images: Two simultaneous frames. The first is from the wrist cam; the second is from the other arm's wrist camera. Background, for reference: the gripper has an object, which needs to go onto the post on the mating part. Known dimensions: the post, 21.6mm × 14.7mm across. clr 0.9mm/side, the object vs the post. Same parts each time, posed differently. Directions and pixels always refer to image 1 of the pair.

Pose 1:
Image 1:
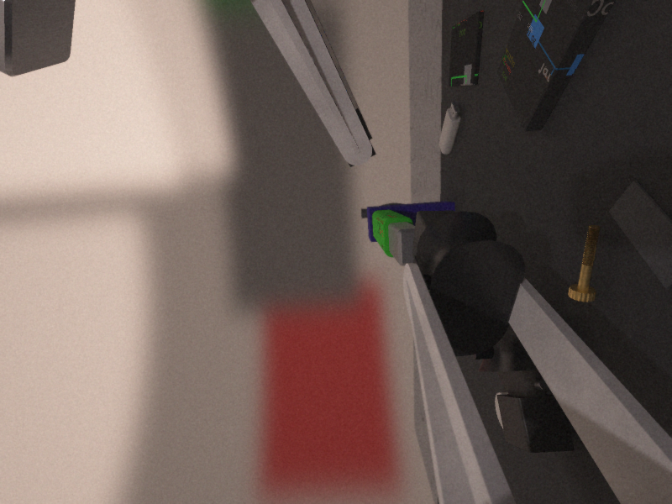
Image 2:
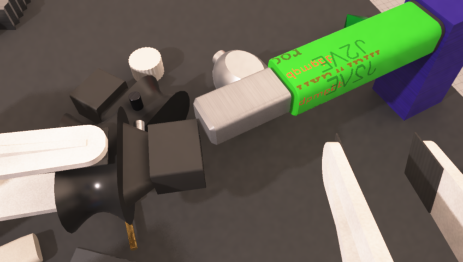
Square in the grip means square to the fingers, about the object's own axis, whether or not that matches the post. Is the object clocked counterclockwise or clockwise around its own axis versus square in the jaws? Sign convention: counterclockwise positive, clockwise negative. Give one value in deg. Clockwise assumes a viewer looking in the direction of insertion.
0
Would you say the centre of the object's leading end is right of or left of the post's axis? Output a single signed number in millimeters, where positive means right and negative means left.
11
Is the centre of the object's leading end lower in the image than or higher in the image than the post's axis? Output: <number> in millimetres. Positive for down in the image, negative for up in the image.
-9
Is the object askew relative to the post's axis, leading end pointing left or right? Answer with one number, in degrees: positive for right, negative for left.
-1
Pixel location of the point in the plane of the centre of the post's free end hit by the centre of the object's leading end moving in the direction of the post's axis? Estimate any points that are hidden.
(430, 232)
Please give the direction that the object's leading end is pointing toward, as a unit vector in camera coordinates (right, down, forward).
[0.00, -0.50, 0.86]

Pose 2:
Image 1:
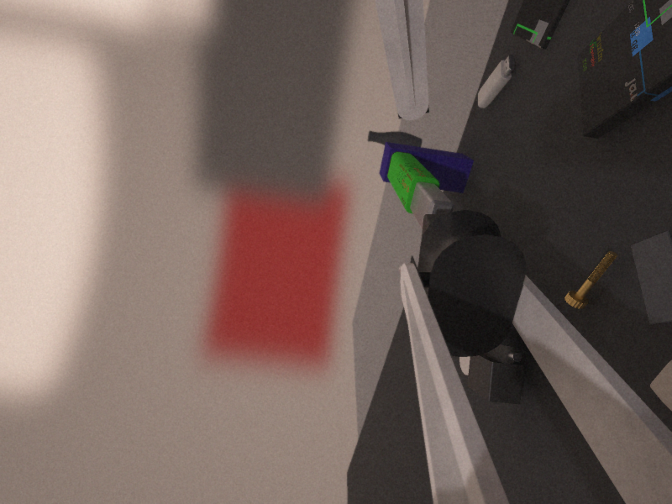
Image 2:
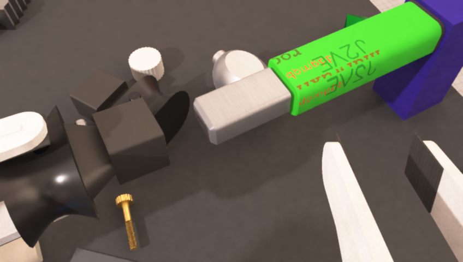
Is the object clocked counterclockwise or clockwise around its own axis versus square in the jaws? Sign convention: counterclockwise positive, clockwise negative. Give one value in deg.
0
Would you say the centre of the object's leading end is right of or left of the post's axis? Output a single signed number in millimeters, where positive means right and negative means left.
-5
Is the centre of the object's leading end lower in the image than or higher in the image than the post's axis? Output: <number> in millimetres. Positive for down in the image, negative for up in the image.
3
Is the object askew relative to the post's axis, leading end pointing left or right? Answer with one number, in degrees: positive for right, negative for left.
5
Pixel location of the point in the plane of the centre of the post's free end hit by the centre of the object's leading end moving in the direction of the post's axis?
(430, 223)
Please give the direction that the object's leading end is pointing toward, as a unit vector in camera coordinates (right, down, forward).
[0.07, -0.45, 0.89]
